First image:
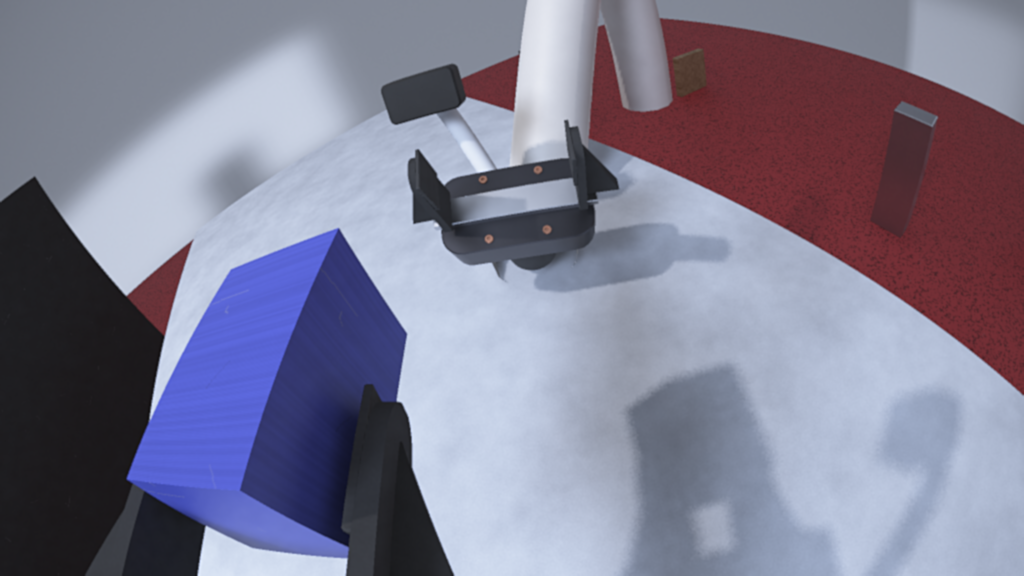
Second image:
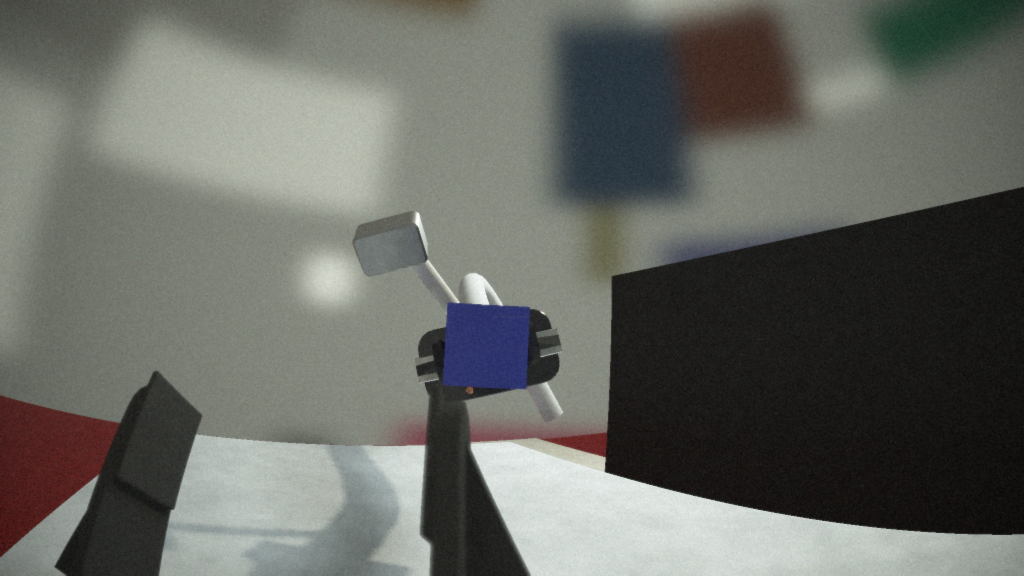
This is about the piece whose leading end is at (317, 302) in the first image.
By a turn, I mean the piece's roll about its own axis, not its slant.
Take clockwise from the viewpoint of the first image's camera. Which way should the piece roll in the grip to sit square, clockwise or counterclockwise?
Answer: Clockwise
